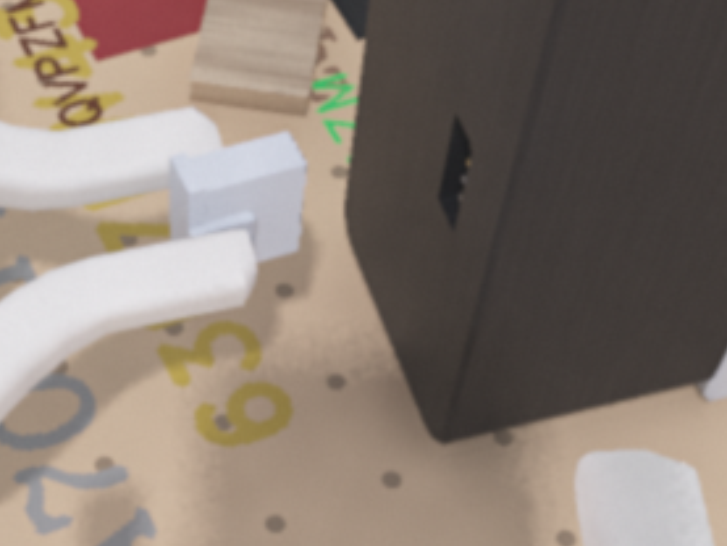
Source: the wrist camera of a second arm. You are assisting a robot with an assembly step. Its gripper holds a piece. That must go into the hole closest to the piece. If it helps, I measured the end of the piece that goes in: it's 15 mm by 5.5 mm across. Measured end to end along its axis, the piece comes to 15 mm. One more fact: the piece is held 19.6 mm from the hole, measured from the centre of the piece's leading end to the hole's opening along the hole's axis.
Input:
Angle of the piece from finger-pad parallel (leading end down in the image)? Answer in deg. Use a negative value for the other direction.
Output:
-6.6
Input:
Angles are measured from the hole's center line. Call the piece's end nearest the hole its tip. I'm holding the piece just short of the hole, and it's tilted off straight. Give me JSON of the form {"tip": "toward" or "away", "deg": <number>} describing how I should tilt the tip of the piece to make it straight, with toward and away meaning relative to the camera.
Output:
{"tip": "toward", "deg": 4.9}
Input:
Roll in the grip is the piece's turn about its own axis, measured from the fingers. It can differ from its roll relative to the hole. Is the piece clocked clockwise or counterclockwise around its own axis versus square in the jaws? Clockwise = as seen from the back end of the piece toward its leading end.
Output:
Counterclockwise
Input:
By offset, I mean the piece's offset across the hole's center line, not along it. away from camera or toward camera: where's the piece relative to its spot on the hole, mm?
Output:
away from camera, 1.7 mm
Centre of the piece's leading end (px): (294, 192)
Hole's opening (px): (454, 174)
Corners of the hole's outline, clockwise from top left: (455, 111), (473, 147), (453, 233), (437, 198)
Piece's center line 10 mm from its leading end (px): (217, 213)
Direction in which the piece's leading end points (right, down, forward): [0.92, -0.30, 0.26]
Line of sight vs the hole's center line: 70.5 degrees
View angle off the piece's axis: 71.4 degrees
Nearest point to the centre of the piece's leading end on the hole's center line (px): (300, 205)
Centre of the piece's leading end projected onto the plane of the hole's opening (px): (447, 161)
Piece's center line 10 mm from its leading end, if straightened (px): (214, 208)
